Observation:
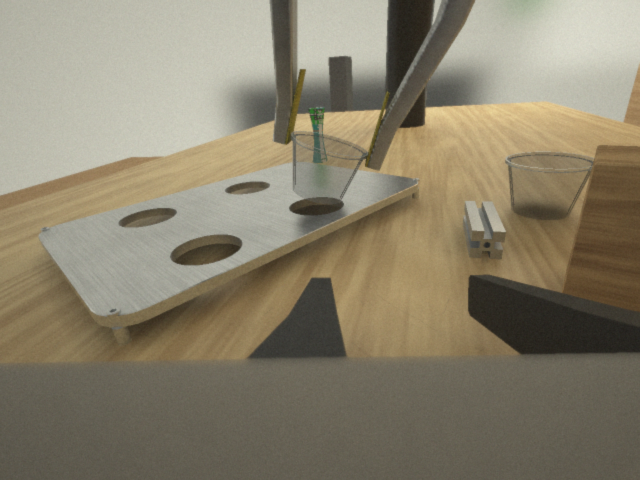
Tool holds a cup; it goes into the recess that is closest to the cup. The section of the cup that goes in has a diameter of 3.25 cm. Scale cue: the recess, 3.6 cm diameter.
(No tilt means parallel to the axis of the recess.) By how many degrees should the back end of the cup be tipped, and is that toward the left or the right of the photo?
17.7°, toward the left.
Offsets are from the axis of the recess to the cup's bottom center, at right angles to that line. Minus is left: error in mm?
1.1 mm
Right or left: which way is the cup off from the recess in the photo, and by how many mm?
Right, 1.1 mm
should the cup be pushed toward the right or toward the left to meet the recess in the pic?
toward the left
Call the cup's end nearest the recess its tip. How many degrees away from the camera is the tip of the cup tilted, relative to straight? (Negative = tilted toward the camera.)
3.5°
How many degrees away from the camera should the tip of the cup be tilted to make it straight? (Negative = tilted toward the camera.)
-3.5°
